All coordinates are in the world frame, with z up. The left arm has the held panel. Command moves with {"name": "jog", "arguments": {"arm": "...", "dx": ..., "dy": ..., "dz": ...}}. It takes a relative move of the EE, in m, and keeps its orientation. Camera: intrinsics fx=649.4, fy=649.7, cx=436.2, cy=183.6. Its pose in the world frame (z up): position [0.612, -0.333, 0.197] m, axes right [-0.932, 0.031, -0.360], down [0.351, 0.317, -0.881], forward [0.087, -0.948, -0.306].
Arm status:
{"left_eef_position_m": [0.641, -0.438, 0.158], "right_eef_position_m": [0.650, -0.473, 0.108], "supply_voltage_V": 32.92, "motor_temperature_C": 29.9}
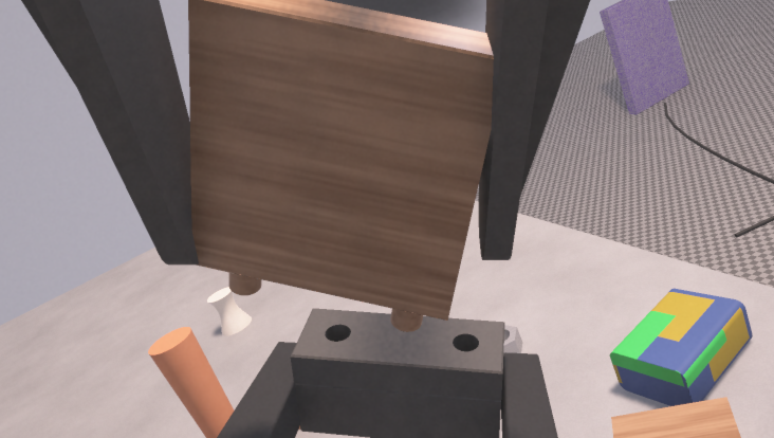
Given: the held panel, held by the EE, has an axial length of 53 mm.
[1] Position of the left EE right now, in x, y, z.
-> [0.641, -0.438, 0.158]
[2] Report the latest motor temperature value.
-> 29.9 C
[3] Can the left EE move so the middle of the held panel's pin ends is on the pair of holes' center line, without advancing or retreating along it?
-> {"name": "jog", "arguments": {"arm": "left", "dx": -0.013, "dy": -0.022, "dz": -0.001}}
